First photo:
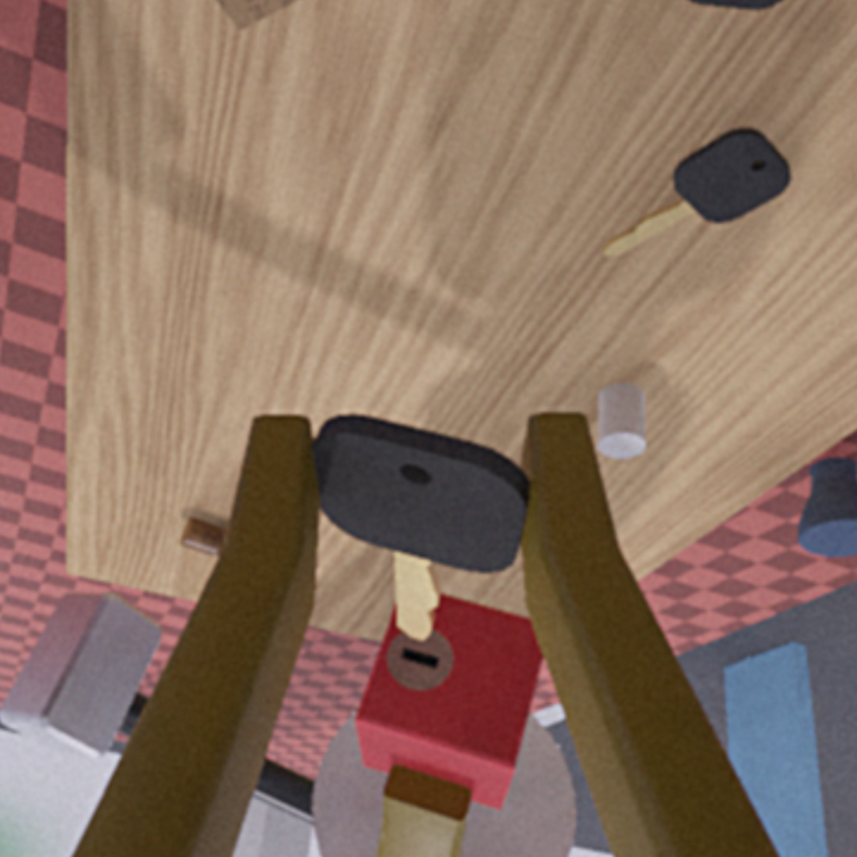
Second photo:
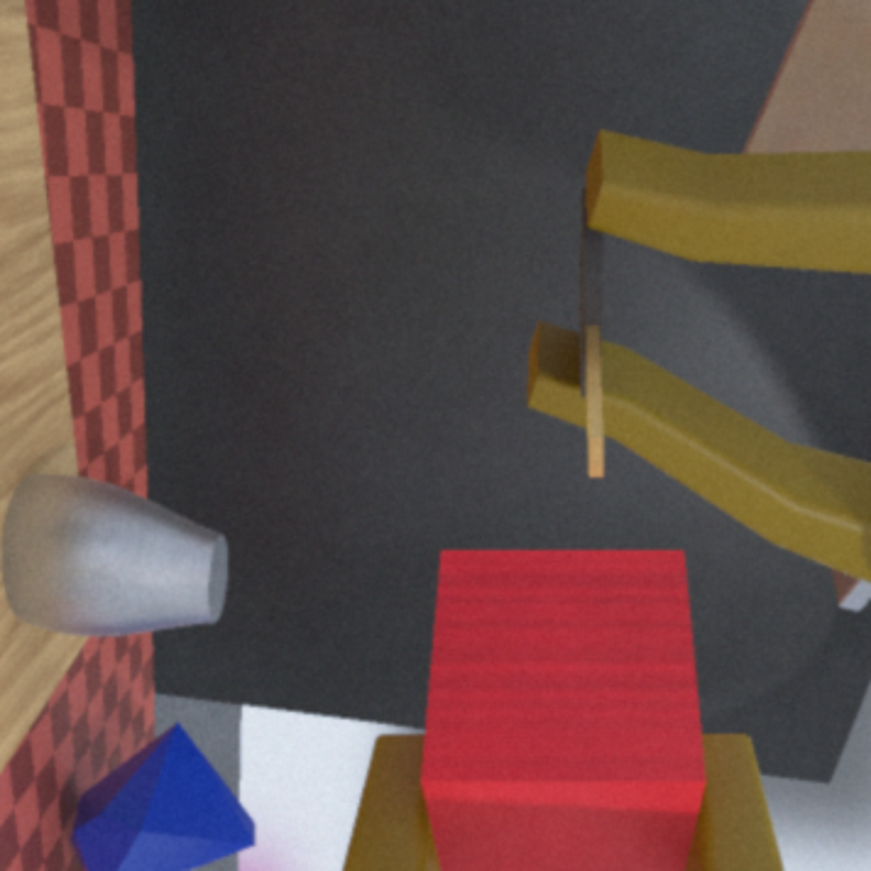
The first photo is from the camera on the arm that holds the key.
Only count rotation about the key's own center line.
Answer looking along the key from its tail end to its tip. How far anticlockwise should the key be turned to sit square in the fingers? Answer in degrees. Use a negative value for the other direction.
+18

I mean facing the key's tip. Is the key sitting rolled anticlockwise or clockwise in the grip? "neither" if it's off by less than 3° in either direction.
Anticlockwise
